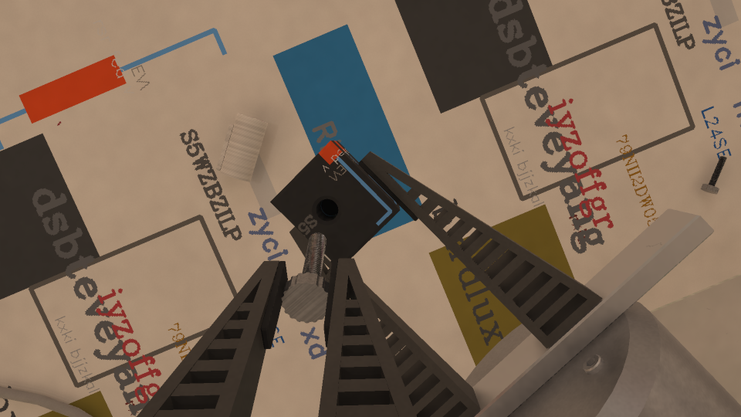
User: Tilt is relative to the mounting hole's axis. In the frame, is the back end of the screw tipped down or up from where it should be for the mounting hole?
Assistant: down
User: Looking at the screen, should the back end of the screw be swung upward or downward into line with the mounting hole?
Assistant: upward
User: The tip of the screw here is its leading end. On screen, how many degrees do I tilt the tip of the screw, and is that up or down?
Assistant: 21°, down
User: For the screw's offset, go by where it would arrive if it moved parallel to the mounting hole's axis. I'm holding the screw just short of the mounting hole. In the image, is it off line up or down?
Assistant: down
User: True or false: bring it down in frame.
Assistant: False
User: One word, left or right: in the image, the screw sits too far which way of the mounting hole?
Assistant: left
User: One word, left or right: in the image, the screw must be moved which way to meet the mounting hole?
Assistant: right
